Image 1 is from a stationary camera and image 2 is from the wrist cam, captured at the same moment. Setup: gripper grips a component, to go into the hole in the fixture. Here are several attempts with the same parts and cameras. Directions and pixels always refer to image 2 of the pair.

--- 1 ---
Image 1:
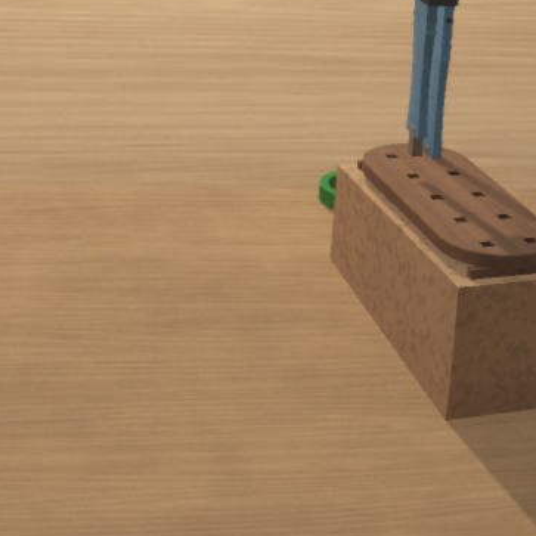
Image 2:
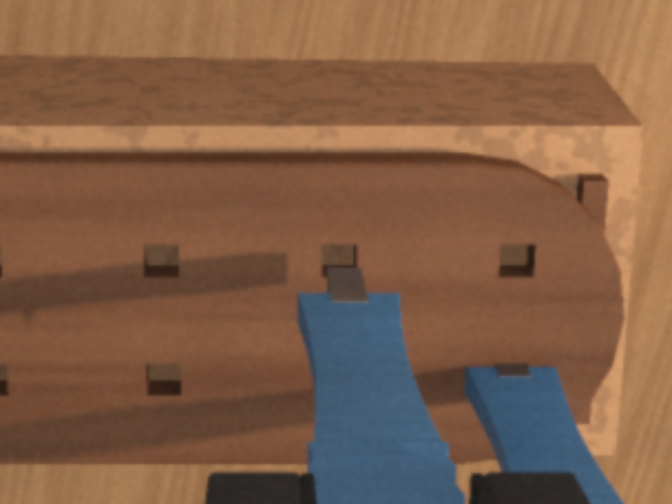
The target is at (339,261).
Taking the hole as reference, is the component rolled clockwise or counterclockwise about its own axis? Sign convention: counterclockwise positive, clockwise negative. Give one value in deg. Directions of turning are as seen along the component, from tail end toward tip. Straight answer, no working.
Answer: 0

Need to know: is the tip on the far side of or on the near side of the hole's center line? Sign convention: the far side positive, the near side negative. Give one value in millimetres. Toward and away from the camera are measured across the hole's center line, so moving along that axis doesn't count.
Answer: 0.0

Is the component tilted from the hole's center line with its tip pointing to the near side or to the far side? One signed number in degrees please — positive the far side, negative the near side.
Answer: 0
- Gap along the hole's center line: 7.7 mm

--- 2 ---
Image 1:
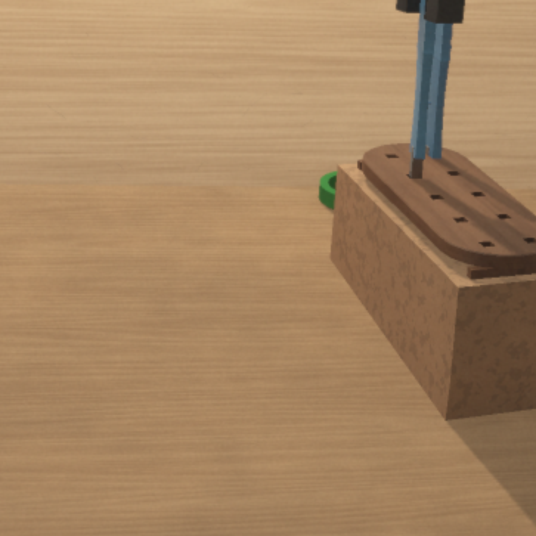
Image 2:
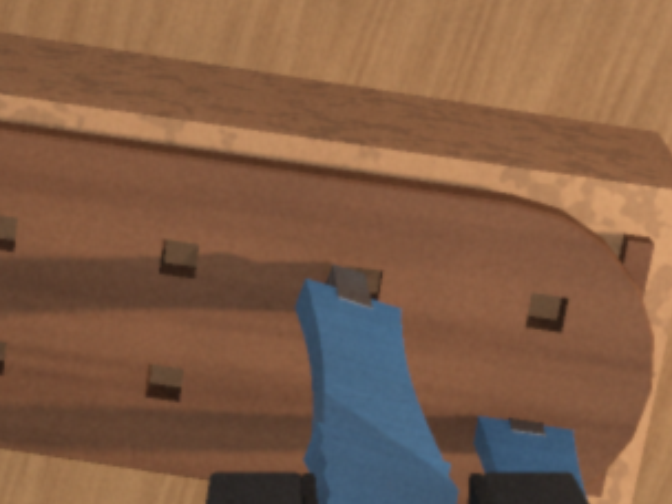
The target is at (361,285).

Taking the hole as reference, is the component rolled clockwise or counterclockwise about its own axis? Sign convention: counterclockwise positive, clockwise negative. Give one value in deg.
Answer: -11

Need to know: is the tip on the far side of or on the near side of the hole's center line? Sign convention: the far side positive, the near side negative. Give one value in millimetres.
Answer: -0.3

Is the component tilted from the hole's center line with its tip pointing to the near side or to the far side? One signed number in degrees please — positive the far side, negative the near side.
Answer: -3
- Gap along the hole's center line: 0.4 mm

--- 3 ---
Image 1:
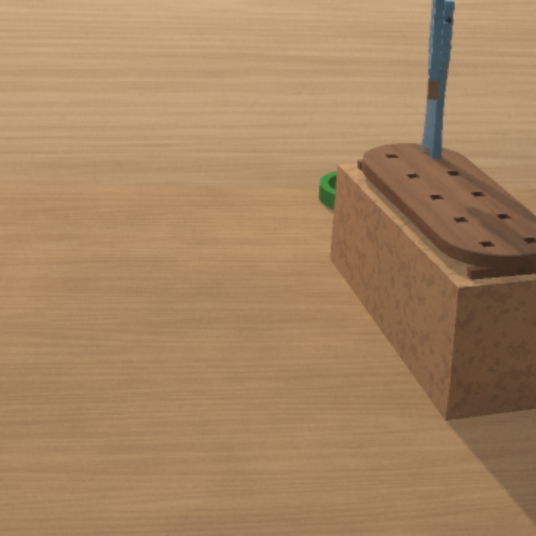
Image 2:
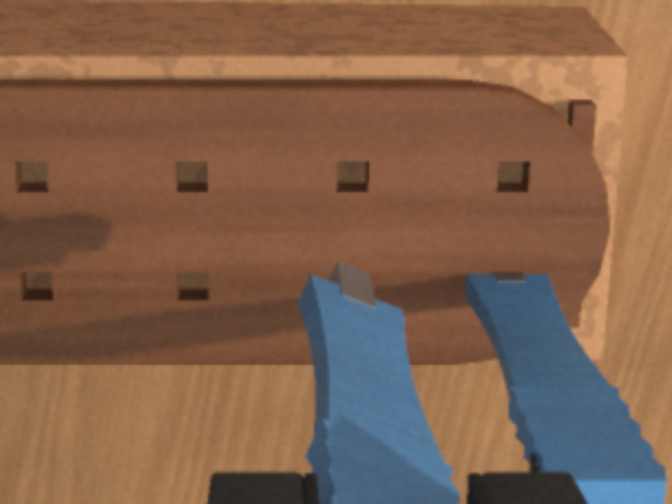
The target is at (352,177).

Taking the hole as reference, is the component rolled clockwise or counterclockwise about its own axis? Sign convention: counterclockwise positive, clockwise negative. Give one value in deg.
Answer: -22

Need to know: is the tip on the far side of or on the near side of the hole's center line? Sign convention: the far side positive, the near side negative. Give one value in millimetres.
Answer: +3.2

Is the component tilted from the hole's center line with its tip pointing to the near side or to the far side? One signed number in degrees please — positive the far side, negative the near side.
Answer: 0
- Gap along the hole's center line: 28.7 mm

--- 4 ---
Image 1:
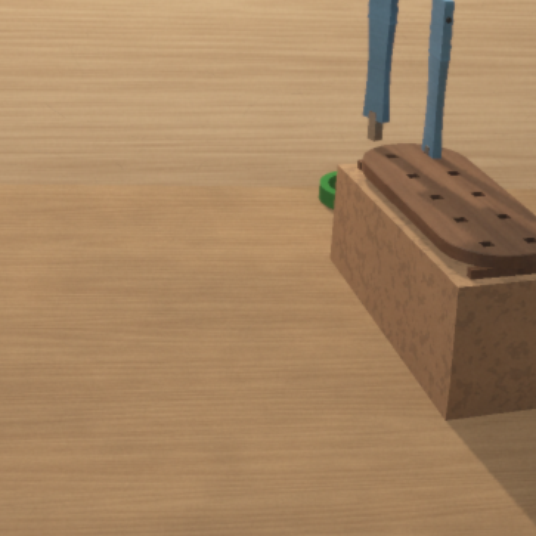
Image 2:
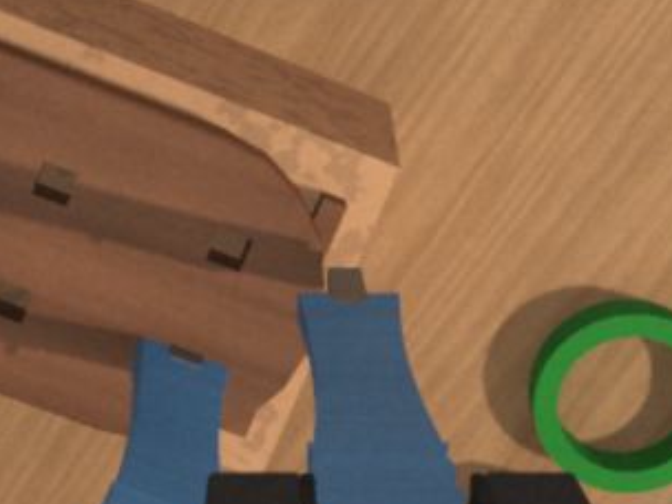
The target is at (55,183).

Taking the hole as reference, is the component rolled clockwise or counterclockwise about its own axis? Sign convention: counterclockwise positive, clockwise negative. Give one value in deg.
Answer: +22

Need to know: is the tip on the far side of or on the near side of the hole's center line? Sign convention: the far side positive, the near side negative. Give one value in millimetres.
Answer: +8.1

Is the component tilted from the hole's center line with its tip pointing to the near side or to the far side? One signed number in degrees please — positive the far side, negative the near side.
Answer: 0
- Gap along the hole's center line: 2.0 mm

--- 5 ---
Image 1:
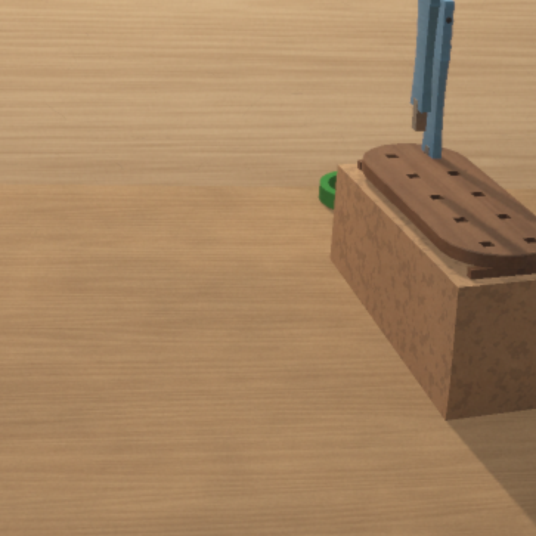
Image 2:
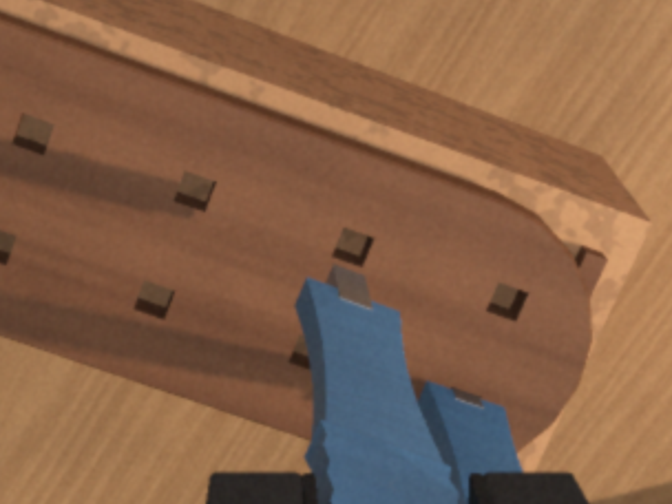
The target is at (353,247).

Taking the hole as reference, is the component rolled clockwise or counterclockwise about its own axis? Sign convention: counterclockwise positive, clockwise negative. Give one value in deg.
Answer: -1

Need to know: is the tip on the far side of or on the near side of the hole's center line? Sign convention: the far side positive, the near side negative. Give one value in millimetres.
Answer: -2.0

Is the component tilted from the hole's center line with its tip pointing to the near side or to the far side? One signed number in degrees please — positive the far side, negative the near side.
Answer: 0
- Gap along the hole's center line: 17.9 mm
